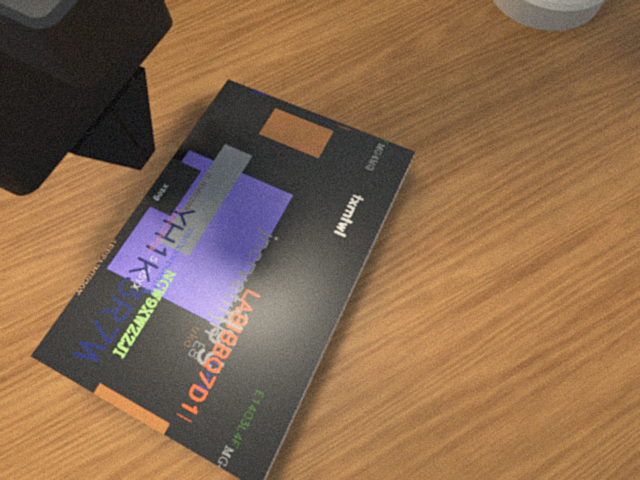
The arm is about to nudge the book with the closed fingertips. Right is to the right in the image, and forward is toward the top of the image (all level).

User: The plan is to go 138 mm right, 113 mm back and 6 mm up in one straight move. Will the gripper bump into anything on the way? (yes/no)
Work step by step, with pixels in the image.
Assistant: Path of the gripper's tip: (143, 158) to (362, 334)
Height above the table: 14 mm to 20 mm
After 18 mm, a finger hits the book at (162, 170).
Answer: yes
